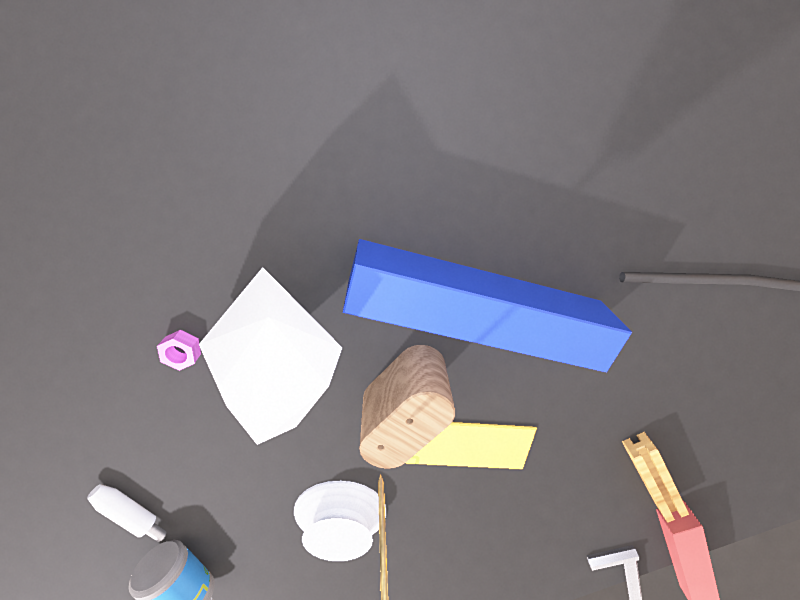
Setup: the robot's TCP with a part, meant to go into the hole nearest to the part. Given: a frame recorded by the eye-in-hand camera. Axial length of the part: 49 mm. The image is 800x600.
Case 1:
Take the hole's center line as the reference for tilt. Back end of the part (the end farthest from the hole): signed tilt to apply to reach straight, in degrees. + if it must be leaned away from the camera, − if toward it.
-8°

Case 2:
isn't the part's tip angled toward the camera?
yes

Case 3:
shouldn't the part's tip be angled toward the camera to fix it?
no

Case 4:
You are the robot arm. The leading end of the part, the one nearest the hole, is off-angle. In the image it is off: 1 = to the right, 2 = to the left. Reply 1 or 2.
2

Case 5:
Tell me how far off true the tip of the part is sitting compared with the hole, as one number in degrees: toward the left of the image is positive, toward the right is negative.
2°
